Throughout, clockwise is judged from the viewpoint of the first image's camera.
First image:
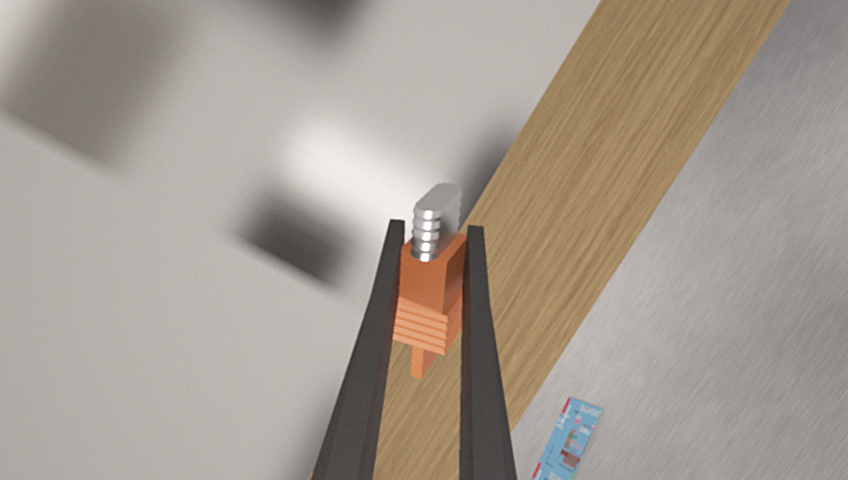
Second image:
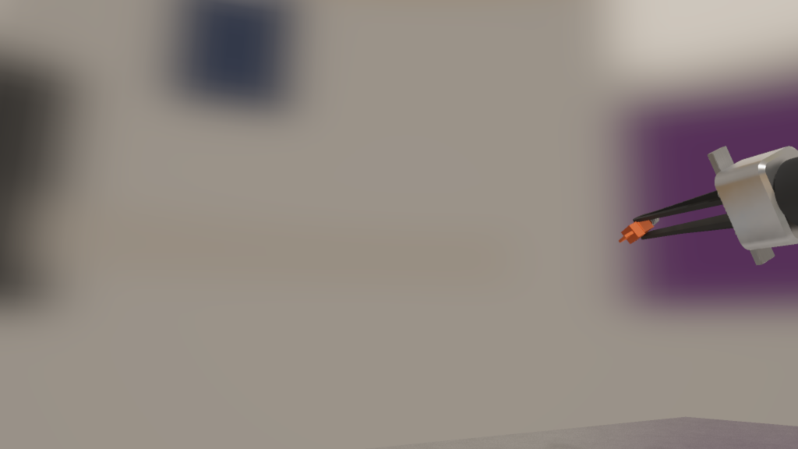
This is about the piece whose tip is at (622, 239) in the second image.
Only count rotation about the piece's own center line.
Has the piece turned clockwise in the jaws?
Yes

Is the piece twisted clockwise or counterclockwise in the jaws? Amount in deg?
20.0° clockwise
